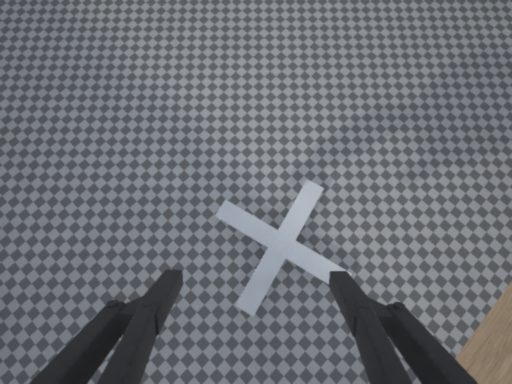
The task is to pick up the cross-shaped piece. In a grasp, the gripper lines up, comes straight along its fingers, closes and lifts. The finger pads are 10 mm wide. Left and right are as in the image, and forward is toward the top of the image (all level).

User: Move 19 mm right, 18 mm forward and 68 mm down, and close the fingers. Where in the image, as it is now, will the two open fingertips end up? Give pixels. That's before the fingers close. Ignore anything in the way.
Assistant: [229, 249] and [329, 250]

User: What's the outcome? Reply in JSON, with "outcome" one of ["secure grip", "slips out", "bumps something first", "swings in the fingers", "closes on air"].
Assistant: {"outcome": "secure grip"}
